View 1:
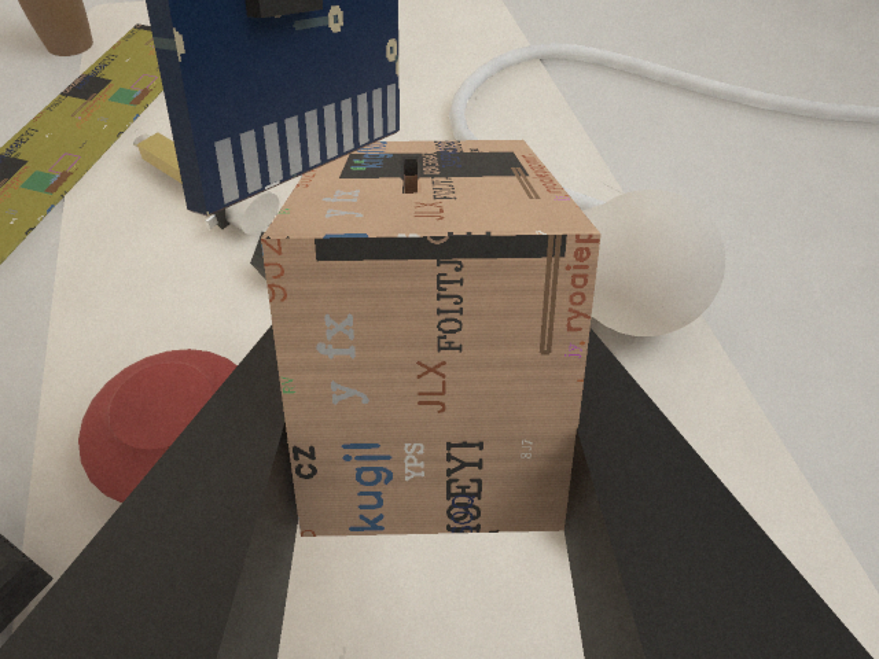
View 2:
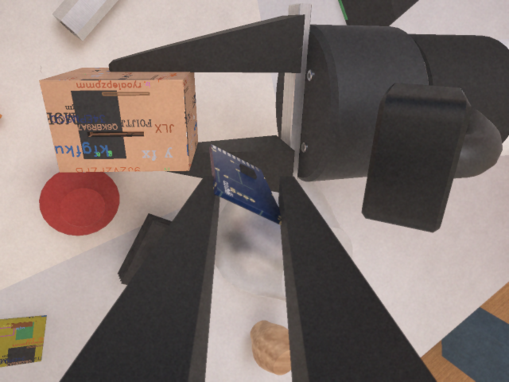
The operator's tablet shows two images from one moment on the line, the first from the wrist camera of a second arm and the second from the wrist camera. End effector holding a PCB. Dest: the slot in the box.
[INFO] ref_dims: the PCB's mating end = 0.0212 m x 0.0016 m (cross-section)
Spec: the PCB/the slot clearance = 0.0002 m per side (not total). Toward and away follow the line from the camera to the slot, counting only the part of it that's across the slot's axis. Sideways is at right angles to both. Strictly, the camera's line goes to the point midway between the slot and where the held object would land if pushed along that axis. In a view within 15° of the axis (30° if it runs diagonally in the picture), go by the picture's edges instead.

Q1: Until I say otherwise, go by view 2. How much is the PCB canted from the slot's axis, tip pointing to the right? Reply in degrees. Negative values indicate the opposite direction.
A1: -4
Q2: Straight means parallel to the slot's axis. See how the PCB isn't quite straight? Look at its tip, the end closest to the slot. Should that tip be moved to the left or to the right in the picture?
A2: Right
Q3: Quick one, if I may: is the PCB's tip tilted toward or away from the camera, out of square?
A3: Away
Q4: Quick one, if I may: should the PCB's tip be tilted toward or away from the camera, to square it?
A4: Toward
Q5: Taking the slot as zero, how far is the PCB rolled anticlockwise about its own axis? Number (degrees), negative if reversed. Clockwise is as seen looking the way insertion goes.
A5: -30
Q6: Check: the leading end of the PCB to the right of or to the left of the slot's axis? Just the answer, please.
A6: right
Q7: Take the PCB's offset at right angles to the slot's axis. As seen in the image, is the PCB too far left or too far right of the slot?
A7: Too far right
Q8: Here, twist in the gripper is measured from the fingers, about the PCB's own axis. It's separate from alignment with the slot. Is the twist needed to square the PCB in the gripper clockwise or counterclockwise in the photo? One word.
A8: counterclockwise
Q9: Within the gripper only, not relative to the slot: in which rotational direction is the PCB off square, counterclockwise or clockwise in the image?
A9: Clockwise
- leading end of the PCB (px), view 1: [311, 166]
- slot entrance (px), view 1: [410, 172]
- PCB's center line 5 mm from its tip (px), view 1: [305, 91]
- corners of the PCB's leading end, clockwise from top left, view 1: [187, 212], [383, 130], [399, 132], [207, 218]
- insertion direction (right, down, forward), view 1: [0.01, 0.89, 0.45]
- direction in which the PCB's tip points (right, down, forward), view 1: [-0.01, 0.85, 0.53]
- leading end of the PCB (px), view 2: [235, 158]
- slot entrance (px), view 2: [115, 134]
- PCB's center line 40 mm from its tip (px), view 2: [249, 204]
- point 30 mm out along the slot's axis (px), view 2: [87, 160]
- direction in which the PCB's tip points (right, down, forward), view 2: [-0.13, -0.39, 0.91]
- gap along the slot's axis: 11.3 mm
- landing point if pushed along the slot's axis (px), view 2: [235, 149]
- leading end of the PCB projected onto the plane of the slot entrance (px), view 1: [325, 311]
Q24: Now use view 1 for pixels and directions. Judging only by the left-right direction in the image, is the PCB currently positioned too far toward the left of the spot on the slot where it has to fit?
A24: Yes
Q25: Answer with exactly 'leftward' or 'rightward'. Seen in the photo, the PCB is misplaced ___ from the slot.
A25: leftward
